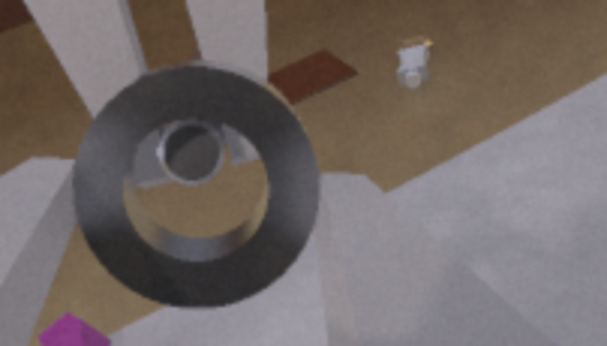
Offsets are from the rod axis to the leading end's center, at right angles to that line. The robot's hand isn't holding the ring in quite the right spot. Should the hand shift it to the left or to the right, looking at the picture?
It should shift it to the left.

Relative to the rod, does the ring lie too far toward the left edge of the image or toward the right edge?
It lies too far toward the right edge.

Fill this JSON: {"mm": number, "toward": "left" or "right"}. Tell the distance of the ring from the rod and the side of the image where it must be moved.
{"mm": 1.1, "toward": "left"}

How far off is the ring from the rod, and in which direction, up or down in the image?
2.7 mm down
